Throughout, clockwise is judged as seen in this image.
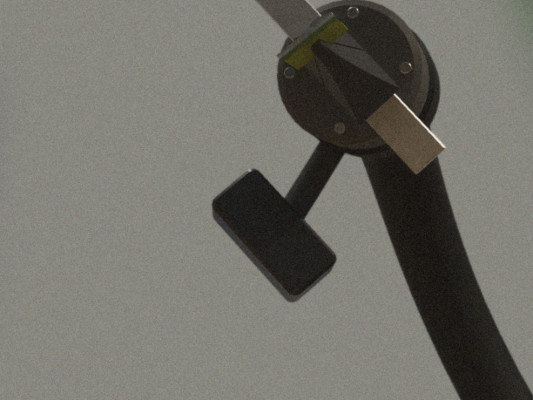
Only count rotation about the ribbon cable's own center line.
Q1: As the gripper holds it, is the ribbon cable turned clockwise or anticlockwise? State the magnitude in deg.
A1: 5.7 degrees clockwise
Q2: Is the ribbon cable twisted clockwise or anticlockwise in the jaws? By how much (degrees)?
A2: 5.7 degrees clockwise
